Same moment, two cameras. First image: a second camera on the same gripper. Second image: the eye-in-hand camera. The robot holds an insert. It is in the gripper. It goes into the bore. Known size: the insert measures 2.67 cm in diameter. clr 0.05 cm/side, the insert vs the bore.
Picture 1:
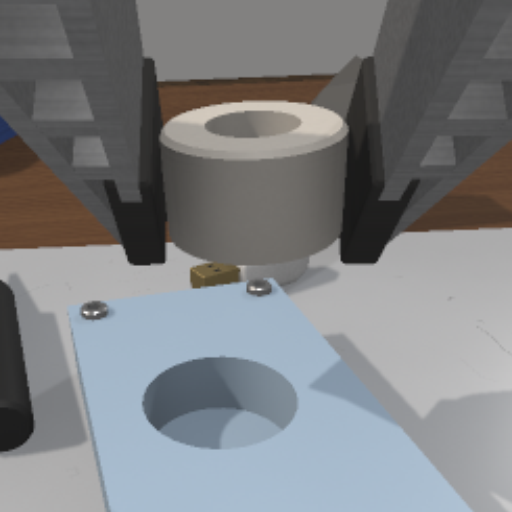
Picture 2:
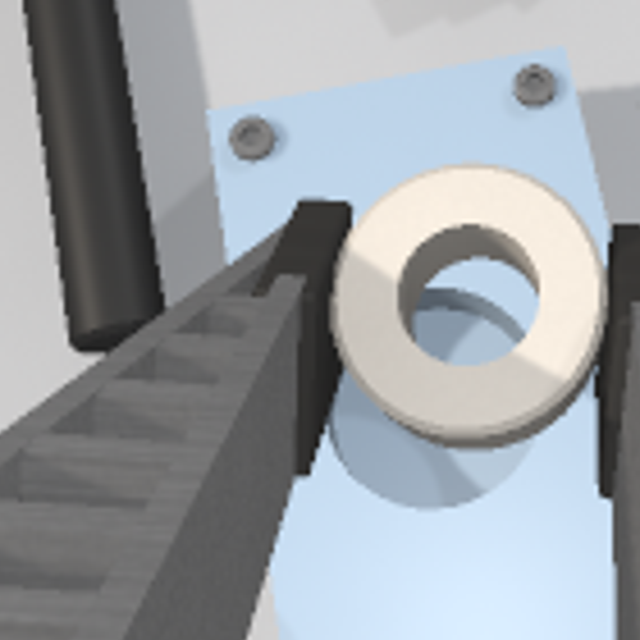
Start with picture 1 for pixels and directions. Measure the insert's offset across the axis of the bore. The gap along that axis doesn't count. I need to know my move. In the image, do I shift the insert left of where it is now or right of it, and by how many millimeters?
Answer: Left of it, 5 mm
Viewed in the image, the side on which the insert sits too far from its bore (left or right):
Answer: Right
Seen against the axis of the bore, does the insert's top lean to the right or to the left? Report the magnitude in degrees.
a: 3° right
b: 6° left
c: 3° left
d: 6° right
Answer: c
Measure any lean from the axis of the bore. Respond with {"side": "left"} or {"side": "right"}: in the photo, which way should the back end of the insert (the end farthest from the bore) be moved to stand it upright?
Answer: {"side": "right"}
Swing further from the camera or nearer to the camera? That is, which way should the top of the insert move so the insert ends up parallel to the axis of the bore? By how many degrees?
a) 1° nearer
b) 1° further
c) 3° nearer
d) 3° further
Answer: d
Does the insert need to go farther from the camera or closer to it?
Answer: Closer to the camera, by 3 mm.
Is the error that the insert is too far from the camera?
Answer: Yes
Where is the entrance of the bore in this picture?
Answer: x=220, y=398
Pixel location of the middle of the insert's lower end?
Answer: x=254, y=226
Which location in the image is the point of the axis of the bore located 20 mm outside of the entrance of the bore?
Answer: x=219, y=298
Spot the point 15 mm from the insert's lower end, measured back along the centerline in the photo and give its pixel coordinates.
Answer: x=252, y=126
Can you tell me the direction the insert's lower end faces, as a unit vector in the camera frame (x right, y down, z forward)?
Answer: [0.05, 0.80, 0.60]
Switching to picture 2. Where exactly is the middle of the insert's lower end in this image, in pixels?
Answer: x=478, y=321
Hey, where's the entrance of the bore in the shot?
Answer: x=434, y=395
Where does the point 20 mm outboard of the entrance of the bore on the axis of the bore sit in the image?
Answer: x=427, y=365
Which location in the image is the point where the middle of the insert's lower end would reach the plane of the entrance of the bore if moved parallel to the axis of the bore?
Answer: x=480, y=374
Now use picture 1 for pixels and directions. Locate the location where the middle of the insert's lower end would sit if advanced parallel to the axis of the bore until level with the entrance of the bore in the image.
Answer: x=250, y=388
